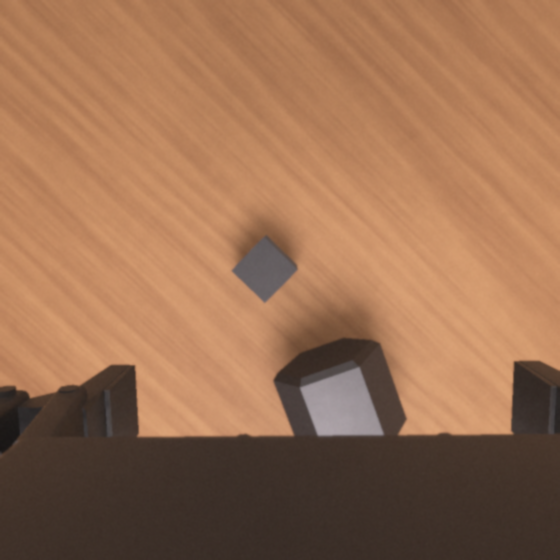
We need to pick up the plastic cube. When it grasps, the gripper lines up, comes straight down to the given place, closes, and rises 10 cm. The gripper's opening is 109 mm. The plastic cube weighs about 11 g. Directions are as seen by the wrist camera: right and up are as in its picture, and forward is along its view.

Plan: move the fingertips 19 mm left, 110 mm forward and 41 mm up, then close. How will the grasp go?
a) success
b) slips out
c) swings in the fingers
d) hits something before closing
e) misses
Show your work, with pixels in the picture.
Open fingertips: (159, 268) and (376, 265)
Their height above the table: 11 mm
Way in: clear.
The fingers overlap it by 12 mm from their tips.
Width at the pads: 31 mm
Once gripped, the pads press on it head-on.
Weight: about 11 g
Center of mass: (265, 267), 0 mm horizontally from the middle of where it's gripped
The pads can hold that.
Answer: a
